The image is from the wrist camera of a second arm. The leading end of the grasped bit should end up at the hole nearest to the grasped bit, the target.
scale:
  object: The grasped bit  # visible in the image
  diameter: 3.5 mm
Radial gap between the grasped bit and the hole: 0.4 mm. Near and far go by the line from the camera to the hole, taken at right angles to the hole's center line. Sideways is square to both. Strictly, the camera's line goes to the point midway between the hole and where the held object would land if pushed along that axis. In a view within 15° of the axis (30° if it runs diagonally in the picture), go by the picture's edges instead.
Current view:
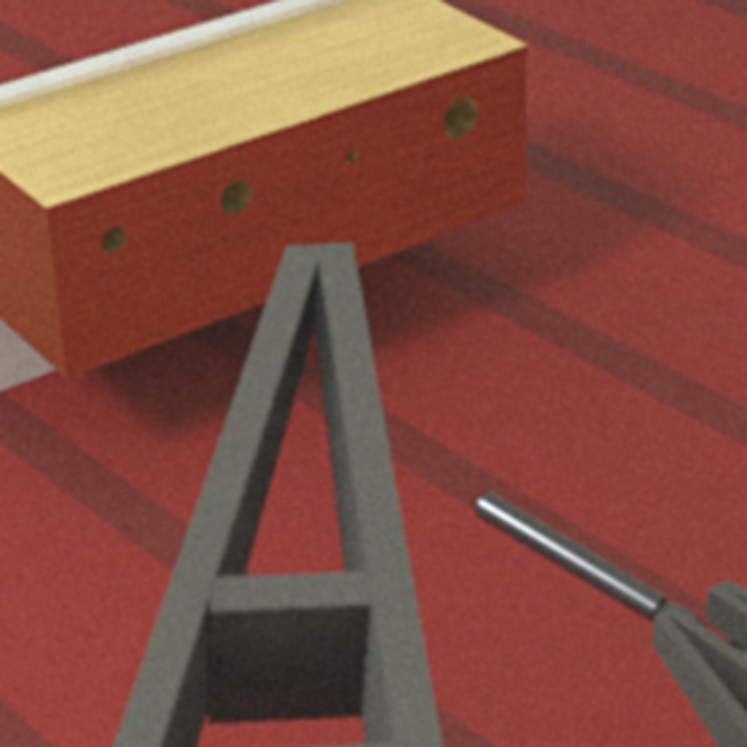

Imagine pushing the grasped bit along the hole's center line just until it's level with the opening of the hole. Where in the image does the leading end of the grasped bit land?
[123, 229]
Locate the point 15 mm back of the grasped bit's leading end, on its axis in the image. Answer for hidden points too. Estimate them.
[585, 565]
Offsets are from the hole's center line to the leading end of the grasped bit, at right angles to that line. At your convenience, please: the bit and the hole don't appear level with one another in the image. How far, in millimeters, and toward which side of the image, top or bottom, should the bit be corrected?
Toward the bottom, 2.2 mm
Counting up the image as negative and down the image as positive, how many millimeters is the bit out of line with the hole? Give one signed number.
-2.2 mm
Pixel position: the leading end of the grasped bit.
[481, 502]
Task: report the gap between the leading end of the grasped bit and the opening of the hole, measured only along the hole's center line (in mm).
87.8
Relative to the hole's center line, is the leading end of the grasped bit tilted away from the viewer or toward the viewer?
Toward
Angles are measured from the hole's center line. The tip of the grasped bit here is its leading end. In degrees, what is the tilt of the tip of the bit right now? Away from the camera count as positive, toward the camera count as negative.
-22°
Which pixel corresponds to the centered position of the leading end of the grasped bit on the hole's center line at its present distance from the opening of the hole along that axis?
[469, 516]
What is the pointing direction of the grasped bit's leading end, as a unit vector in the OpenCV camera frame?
[-0.80, -0.43, 0.42]
